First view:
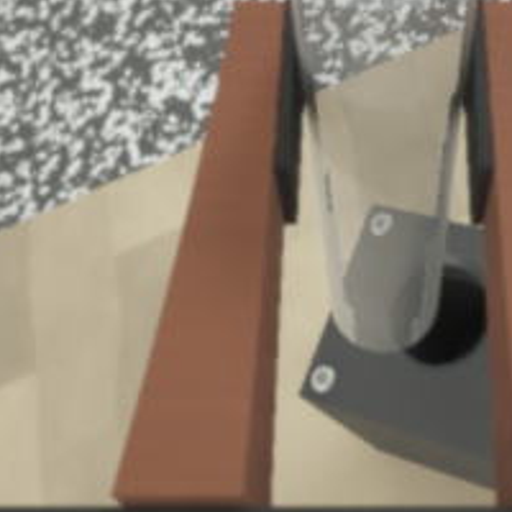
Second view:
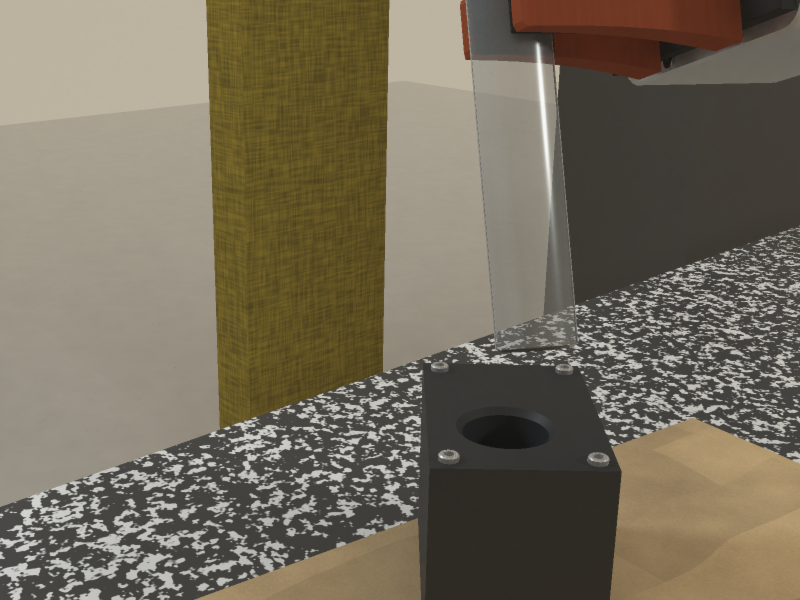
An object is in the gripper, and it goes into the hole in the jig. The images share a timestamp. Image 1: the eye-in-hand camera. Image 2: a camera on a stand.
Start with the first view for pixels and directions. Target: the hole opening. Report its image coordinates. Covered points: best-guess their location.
[436, 310]

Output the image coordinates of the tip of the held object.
[384, 300]

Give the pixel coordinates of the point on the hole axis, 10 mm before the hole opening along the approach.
[425, 296]

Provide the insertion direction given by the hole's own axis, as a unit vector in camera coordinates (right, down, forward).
[0.33, 0.54, 0.78]

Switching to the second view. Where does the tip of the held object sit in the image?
[536, 348]

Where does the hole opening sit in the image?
[505, 426]

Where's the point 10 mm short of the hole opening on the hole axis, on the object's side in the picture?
[507, 395]

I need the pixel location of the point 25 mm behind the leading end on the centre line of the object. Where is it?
[529, 262]

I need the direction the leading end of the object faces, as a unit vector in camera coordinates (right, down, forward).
[0.09, 1.00, 0.01]

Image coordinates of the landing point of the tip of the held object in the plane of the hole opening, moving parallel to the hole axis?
[531, 430]

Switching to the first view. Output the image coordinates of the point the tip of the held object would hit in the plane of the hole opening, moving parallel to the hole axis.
[418, 337]

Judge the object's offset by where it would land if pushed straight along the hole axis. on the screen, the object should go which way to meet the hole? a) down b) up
b

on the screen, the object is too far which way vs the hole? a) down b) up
a

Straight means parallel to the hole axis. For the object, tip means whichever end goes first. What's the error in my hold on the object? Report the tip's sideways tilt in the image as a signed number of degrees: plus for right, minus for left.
-19°

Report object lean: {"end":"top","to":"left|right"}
{"end":"top","to":"right"}

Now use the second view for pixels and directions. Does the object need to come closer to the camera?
No.

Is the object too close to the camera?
Yes.
